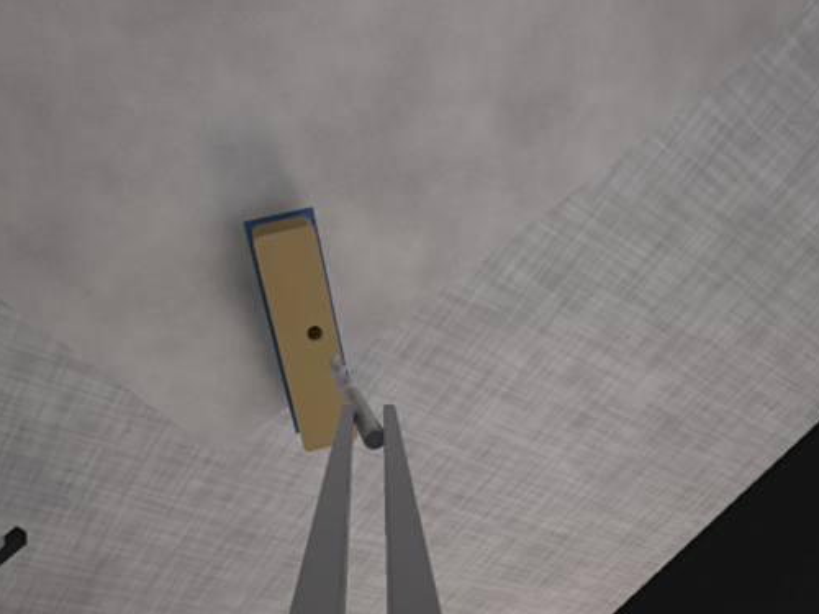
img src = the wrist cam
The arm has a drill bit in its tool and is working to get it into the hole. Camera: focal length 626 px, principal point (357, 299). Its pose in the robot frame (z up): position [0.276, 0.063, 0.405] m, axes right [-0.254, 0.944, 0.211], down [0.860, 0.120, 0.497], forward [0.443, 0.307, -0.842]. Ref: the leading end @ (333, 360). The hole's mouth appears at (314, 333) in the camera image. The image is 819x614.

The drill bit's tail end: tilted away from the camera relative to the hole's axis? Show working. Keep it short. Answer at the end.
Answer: If it were straight, the drill bit would be seen about 25° from end-on
It's seen about 18° from end-on
Its tail end leans 25 - 18 = 7° toward the camera, so its leading end points away from the camera
Answer: No
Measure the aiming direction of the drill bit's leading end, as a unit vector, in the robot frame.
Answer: [0.32, 0.11, -0.94]
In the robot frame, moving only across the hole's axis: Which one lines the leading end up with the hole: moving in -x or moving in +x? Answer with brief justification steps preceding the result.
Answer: Move right ≈ -3.9 mm, along [-0.48, 0.88, -0.02]
Move away from the camera ≈ 1.7 mm, along [0.86, 0.47, 0.21]
x: -3.9 × -0.48 + 1.7 × 0.86 = 3.3 mm
Answer: +x
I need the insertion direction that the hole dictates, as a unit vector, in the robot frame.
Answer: [0.19, 0.08, -0.98]
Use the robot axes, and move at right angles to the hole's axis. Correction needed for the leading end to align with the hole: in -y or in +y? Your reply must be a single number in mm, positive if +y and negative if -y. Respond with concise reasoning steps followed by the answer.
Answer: Move right ≈ -3.9 mm, along [-0.48, 0.88, -0.02]
Move away from the camera ≈ 1.7 mm, along [0.86, 0.47, 0.21]
y: -3.9 × 0.88 + 1.7 × 0.47 = -2.6 mm
Answer: -2.6
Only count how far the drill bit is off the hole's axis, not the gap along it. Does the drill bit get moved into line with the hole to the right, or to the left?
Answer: left
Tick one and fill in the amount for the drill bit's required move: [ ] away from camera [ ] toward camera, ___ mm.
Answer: Away from camera, 1.7 mm
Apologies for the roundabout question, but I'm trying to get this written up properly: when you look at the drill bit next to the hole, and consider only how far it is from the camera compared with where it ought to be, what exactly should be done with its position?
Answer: Move it farther from the camera
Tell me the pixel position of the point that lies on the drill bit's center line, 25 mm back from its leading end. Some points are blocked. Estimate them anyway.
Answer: (343, 379)
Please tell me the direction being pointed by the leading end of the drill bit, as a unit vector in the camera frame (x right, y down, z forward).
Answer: [-0.18, -0.18, 0.97]
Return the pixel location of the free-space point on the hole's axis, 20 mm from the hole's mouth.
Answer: (320, 350)
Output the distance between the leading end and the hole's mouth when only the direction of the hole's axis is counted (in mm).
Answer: 36.6
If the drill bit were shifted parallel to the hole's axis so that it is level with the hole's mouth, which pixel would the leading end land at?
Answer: (321, 327)
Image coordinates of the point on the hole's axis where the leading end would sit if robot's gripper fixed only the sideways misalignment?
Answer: (325, 367)
